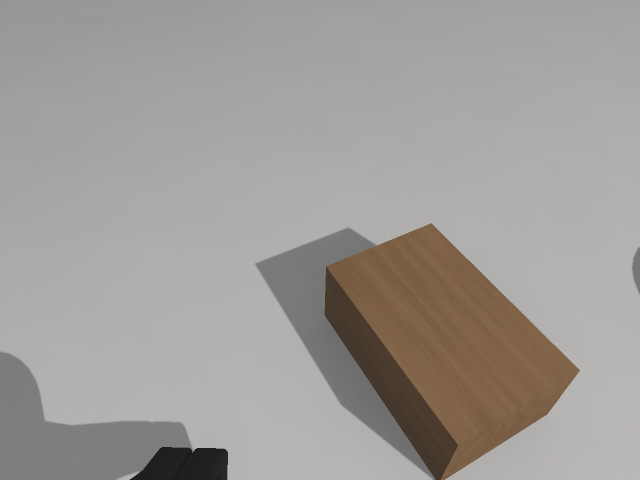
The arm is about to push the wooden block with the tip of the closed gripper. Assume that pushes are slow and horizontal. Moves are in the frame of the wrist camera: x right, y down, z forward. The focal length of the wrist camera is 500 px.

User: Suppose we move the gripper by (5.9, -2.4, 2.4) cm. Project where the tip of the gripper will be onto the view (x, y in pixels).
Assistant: (401, 354)

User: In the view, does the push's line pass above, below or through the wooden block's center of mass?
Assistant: Through it

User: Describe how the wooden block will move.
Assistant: It slides along with almost no turn.
